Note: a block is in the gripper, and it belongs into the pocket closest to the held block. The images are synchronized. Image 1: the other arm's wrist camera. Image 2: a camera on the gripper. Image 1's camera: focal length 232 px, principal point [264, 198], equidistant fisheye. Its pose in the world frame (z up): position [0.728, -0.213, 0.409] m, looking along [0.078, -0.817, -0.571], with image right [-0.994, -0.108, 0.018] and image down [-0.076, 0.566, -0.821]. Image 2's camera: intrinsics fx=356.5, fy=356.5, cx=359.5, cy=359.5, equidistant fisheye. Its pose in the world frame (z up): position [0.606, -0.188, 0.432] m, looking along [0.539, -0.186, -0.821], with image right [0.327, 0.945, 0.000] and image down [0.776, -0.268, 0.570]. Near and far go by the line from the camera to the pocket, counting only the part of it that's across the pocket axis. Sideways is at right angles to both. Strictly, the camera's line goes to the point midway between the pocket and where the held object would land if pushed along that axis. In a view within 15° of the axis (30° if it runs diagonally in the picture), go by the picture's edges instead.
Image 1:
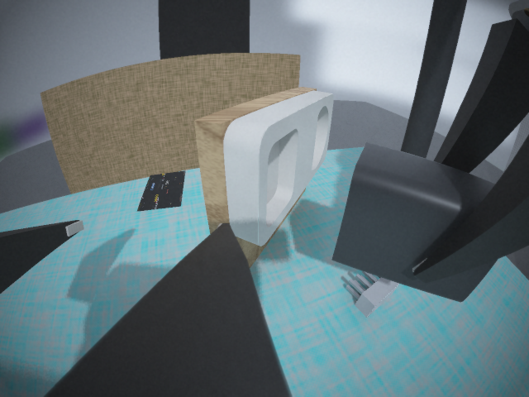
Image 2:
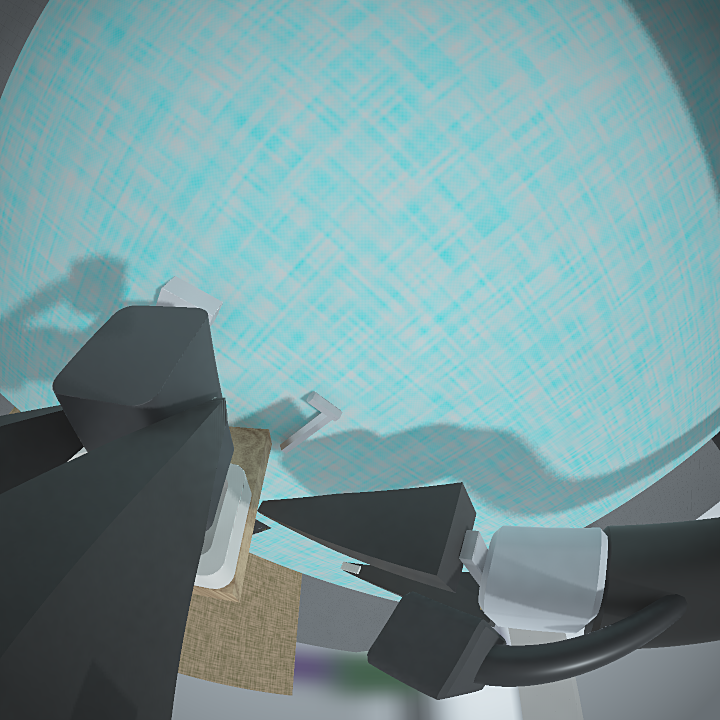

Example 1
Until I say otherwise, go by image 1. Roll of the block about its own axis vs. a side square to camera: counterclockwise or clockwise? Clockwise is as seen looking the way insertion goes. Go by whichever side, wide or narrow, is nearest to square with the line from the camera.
Counterclockwise
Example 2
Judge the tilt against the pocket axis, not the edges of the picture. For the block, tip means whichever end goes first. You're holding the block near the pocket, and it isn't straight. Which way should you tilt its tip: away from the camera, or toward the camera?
toward
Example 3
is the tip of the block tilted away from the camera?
yes
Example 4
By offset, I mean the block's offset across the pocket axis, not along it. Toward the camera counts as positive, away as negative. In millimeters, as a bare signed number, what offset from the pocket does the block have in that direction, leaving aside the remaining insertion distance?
17.2
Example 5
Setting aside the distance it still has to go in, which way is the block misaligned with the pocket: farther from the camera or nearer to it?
Nearer
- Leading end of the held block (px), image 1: [351, 201]
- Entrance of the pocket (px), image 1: [283, 177]
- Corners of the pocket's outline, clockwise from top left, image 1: [268, 147], [299, 125], [292, 197], [265, 232]
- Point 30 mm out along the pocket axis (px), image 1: [332, 191]
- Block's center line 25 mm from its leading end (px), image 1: [401, 216]
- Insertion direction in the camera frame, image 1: [-0.89, -0.28, 0.37]
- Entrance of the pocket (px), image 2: [185, 509]
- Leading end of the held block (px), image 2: [182, 478]
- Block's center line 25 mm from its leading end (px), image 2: [166, 441]
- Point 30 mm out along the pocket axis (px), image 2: [166, 476]
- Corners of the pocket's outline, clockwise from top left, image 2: [168, 468], [230, 476], [208, 557], [138, 542]
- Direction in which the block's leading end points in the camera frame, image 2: [-0.09, 0.80, 0.59]
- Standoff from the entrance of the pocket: 42.0 mm
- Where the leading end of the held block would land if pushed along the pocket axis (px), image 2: [207, 524]
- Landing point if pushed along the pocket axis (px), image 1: [271, 178]
